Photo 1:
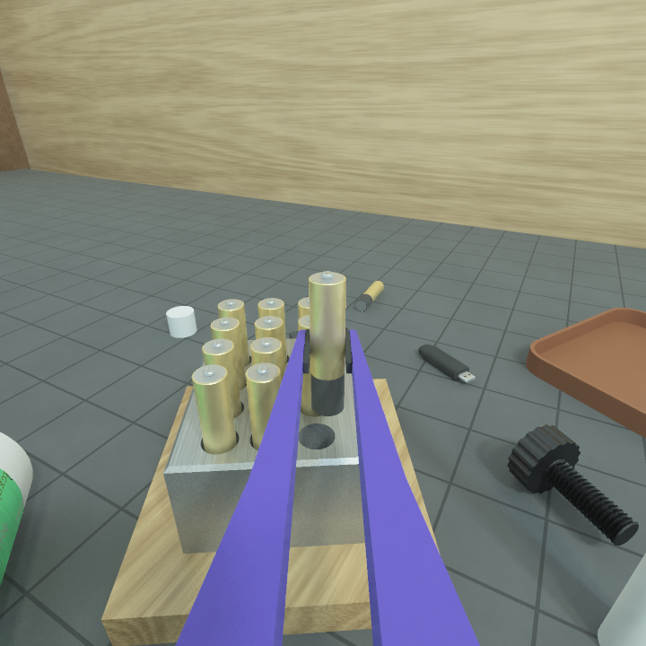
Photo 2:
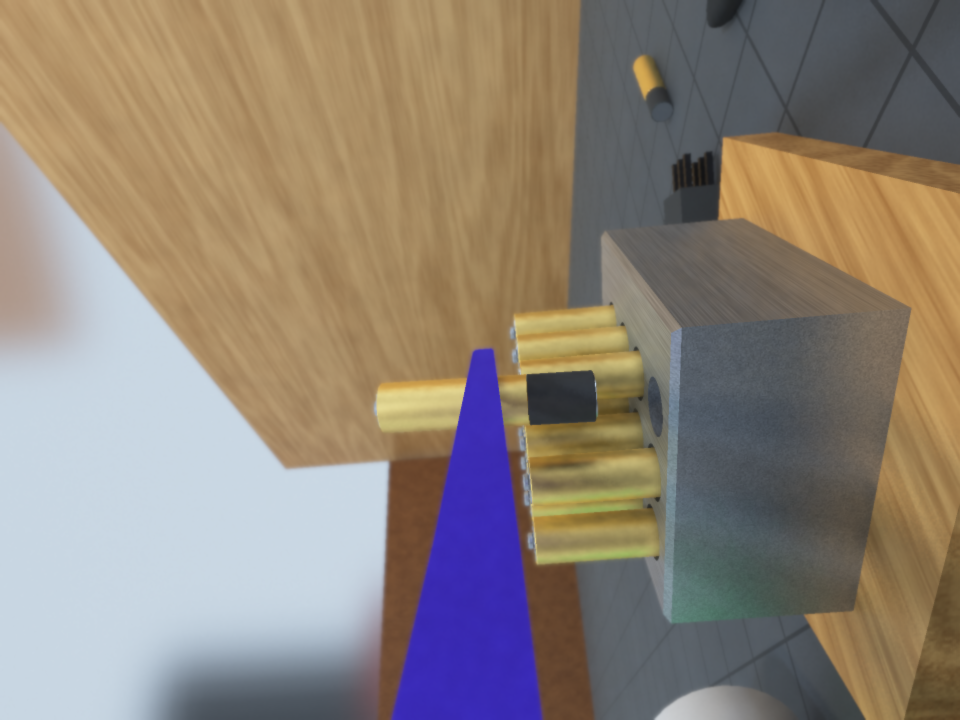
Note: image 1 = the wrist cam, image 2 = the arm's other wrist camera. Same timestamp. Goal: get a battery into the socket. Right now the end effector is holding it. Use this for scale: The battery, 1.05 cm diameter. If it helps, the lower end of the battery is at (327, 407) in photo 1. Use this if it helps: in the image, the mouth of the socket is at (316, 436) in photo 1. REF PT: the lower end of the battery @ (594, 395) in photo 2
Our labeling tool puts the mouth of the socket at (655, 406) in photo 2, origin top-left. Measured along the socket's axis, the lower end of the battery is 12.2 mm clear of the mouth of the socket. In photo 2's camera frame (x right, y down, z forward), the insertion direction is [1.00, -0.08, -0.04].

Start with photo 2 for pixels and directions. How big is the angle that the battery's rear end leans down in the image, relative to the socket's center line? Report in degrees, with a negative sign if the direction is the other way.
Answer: -1

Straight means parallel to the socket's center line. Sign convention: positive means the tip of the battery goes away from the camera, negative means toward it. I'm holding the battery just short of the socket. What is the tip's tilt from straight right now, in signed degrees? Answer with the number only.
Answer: -3

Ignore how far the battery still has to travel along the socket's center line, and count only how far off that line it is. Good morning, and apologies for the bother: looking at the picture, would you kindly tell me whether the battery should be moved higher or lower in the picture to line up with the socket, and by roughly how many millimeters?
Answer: Lower, by 3.2 mm

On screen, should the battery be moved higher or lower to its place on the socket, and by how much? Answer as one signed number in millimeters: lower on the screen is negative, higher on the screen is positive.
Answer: -3.2 mm

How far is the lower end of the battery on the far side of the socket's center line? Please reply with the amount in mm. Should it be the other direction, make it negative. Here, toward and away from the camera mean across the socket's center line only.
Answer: -1.9

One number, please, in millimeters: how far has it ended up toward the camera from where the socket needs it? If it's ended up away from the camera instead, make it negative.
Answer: +1.9 mm

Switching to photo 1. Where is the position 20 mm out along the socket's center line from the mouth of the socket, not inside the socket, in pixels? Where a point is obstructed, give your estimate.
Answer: (315, 387)

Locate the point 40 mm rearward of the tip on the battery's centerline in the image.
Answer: (327, 290)

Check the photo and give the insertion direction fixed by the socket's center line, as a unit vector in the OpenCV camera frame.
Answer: [0.00, 0.88, 0.47]

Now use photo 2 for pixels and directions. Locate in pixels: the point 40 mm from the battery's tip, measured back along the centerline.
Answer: (400, 407)

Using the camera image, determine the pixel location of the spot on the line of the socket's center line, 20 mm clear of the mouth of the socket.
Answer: (557, 414)

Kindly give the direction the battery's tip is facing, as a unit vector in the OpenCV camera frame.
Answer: [0.99, -0.06, -0.09]

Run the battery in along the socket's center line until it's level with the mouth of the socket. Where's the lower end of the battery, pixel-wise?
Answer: (655, 390)

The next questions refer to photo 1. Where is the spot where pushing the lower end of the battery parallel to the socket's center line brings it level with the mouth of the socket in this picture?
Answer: (327, 435)
